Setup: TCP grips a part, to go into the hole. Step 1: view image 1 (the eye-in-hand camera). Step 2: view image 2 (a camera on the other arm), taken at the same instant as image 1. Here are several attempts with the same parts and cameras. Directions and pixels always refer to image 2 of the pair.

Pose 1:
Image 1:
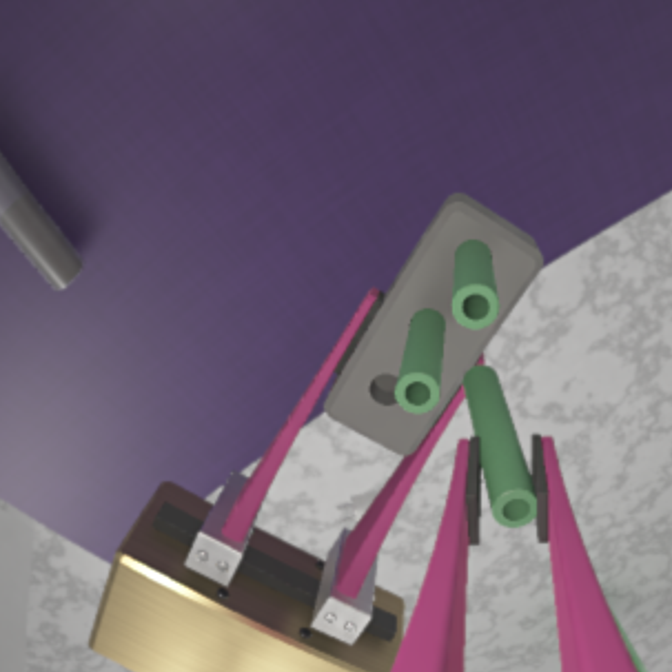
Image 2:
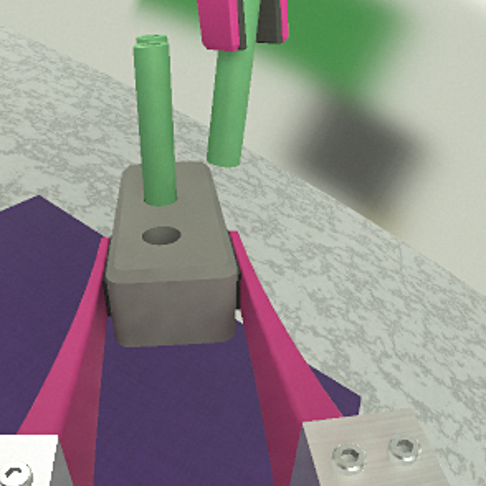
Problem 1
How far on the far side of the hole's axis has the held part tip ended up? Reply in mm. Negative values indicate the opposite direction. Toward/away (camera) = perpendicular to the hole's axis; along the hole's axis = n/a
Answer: 23.1
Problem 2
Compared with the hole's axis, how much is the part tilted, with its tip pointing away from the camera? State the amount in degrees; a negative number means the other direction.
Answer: 0
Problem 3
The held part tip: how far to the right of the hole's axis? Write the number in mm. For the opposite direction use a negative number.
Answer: 18.3
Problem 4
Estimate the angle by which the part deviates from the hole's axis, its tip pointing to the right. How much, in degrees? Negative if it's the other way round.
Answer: -7
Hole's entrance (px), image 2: (161, 235)
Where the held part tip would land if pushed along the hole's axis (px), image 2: (223, 198)
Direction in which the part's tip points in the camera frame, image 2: [-0.07, 0.86, 0.50]

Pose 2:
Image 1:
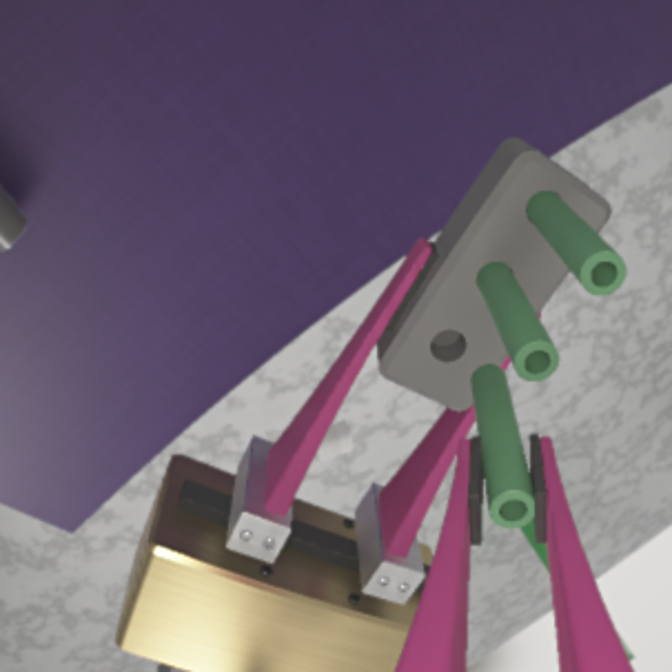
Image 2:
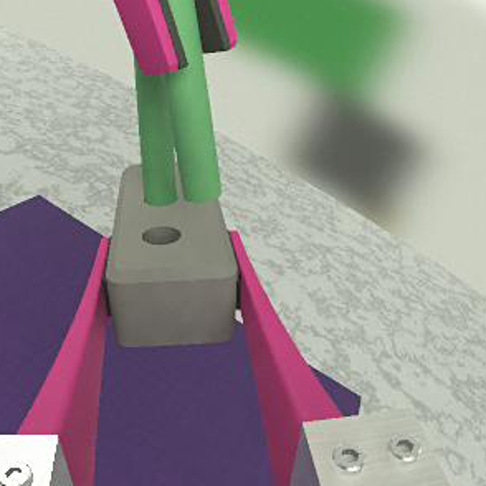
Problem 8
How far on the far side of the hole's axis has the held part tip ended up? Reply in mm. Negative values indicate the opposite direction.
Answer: 0.9
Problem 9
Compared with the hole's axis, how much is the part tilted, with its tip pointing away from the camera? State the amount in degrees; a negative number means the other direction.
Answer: 1
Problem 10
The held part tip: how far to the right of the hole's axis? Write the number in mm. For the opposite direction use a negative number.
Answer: 11.4
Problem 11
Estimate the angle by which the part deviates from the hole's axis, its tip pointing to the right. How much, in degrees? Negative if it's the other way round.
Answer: 6
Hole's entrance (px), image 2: (161, 235)
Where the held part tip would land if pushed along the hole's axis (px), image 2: (203, 232)
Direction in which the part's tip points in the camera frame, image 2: [0.16, 0.85, 0.50]

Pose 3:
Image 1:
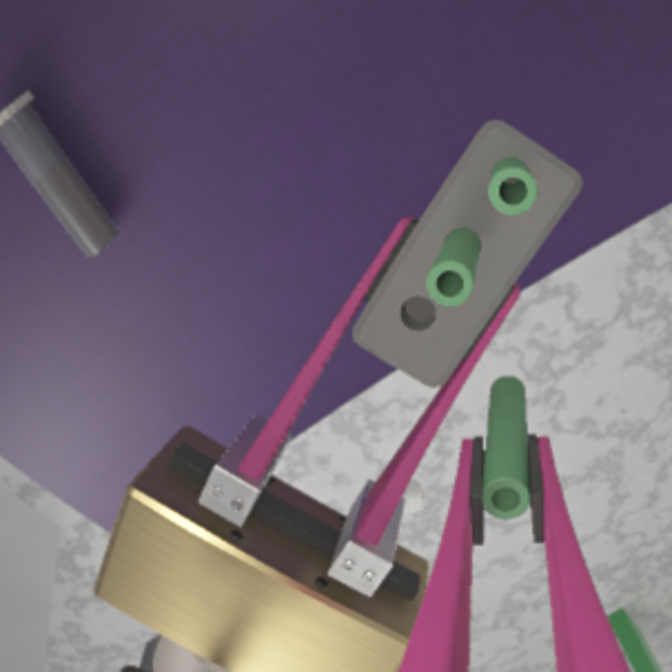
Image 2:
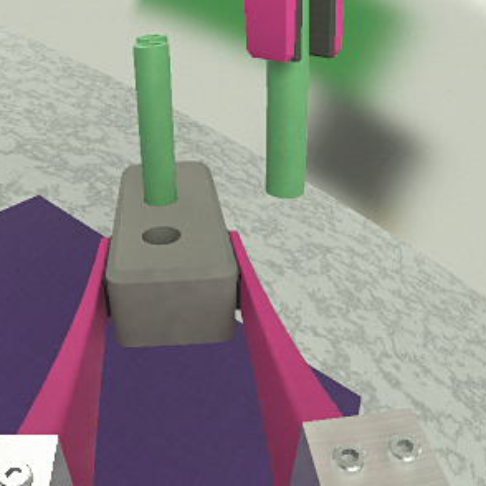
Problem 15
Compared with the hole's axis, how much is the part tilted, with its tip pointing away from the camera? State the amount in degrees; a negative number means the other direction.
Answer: 1
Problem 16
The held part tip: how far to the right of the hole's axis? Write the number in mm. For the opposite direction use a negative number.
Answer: 33.0
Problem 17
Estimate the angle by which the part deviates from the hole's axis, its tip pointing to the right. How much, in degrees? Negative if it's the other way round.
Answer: 1
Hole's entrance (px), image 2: (161, 235)
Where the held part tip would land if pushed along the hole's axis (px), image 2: (282, 232)
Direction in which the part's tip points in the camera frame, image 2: [0.06, 0.86, 0.50]

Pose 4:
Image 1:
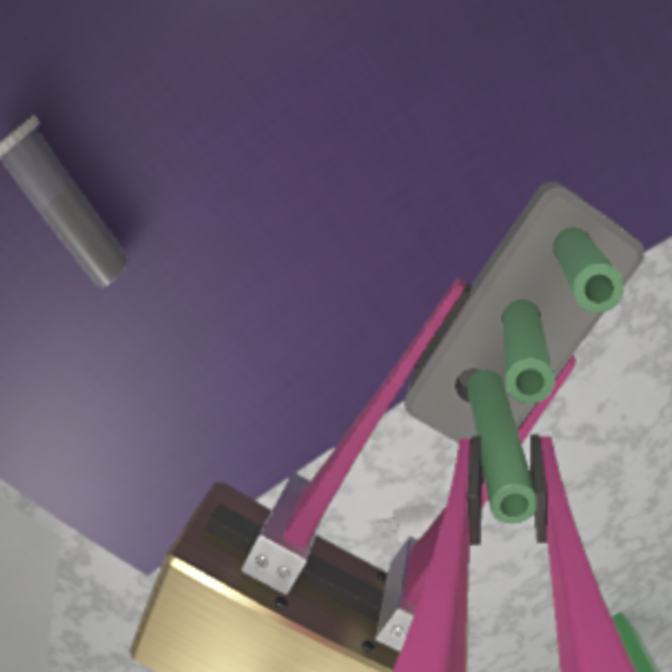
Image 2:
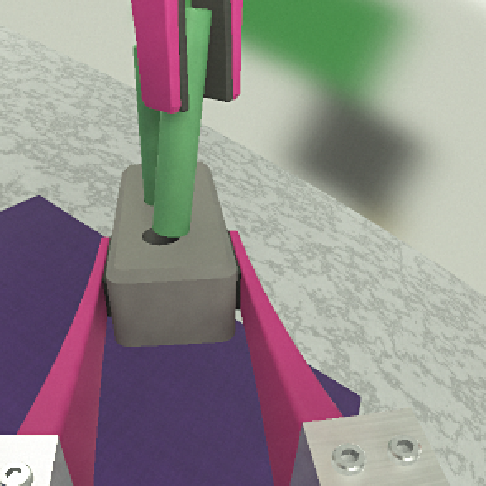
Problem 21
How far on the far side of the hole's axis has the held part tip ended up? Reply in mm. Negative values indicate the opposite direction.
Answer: 2.0
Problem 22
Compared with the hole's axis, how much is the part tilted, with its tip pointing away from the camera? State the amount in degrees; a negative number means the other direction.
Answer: -1
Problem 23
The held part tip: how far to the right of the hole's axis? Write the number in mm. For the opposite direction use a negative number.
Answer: 2.7
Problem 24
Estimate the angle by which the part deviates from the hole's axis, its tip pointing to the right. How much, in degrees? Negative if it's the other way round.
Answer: -7
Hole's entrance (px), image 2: (161, 235)
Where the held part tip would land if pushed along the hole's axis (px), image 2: (171, 231)
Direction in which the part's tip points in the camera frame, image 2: [-0.07, 0.87, 0.48]
